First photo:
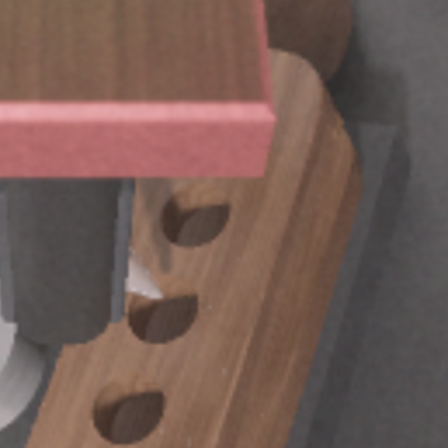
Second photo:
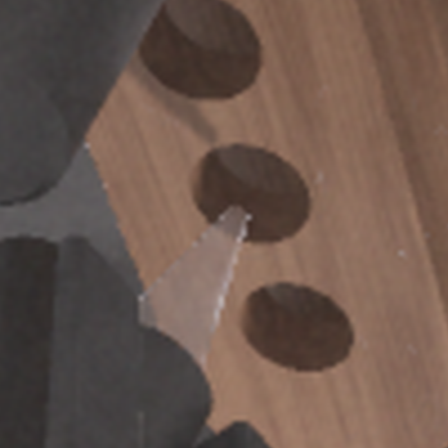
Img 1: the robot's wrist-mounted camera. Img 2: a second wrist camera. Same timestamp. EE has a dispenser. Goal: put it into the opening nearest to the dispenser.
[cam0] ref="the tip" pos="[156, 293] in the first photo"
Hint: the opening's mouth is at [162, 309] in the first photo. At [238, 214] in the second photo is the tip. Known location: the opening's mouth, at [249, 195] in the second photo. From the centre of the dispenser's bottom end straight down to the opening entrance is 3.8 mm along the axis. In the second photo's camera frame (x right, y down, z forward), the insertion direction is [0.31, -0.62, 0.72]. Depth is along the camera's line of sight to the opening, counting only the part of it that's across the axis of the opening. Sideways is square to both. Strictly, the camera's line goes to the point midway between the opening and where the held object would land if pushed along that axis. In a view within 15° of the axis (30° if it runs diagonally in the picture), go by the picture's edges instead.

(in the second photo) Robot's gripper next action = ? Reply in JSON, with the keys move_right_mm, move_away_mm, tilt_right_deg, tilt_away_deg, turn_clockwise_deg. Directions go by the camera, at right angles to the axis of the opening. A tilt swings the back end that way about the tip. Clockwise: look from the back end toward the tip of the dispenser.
{"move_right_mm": 0.2, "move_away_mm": 0.8, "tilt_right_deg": 5, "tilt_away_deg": -8, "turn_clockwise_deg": 0}
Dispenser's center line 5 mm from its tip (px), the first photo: [139, 280]
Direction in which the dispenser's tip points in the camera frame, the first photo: [0.57, 0.42, 0.71]
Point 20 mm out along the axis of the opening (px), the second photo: [184, 344]
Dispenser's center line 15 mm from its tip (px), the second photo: [166, 334]
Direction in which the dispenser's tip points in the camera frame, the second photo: [0.43, -0.66, 0.61]
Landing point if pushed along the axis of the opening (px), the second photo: [250, 187]
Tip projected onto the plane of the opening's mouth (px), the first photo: [166, 304]
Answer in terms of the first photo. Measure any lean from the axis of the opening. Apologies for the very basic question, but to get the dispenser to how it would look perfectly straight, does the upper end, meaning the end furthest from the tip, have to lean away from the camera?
No
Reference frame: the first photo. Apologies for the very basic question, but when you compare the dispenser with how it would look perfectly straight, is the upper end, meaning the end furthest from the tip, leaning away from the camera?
Yes
